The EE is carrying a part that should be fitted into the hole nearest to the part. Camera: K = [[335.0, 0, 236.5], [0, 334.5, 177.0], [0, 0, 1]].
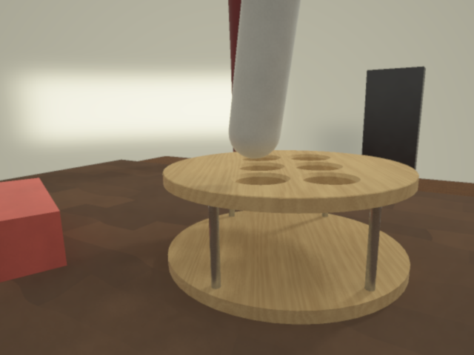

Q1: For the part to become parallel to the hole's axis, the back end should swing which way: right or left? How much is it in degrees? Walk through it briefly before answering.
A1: Leading end at x=251, y=157
50 mm back along its center line: x=264, y=53
If it were straight, that would be at x=250, y=53
The difference has a component of 13.8 px right
At about 2.13 px/mm, that's 13.8 / 2.13 = 6.5 mm
Its back end leans asin(6.5 / 50) = 7° that way, so its leading end points left
=> 7° left
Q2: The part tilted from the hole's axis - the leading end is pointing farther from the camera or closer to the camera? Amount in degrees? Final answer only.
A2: 5° farther
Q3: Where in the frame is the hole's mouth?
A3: x=260, y=178
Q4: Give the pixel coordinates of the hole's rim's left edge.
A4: x=235, y=178
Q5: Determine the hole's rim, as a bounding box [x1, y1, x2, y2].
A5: [235, 173, 286, 184]
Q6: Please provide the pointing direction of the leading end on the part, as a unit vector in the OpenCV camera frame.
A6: [-0.11, 0.95, 0.31]
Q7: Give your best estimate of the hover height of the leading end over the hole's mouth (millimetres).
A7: 11.9
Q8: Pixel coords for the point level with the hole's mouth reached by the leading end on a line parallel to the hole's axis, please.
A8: x=251, y=180
